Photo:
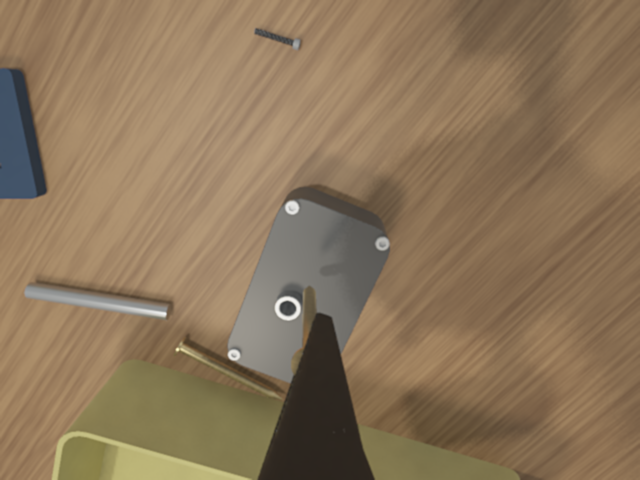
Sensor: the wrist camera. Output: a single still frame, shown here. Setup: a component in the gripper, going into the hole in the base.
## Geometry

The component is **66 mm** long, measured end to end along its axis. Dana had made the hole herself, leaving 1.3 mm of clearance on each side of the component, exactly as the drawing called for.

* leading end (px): (309, 286)
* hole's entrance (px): (287, 308)
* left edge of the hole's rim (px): (279, 306)
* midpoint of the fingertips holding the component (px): (314, 340)
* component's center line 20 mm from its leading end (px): (309, 304)
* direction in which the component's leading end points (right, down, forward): [-0.03, -0.25, 0.97]
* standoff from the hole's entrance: 8.8 mm
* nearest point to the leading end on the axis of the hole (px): (285, 317)
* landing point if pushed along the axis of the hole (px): (310, 278)
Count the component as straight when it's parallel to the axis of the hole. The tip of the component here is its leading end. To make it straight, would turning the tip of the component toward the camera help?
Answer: Yes
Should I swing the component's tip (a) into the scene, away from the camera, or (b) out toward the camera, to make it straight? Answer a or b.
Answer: b
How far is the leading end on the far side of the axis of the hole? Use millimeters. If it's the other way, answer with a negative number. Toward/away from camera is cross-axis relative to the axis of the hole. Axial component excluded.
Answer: -17.5
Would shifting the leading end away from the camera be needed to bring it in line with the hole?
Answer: yes
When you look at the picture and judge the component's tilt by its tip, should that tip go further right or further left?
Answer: The tip should go further right.
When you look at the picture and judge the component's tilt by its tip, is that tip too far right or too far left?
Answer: The tip is too far left.
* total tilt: 6°
